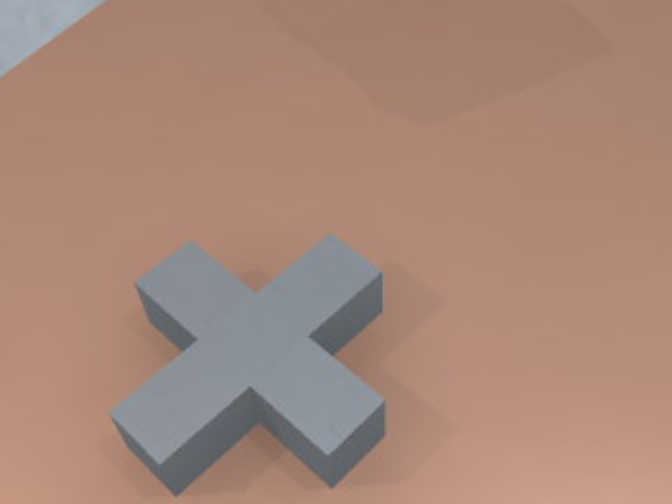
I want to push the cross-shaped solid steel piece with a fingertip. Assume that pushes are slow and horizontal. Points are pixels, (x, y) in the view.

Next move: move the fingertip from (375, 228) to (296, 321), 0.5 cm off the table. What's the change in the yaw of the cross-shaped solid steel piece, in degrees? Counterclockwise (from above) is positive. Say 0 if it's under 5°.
0
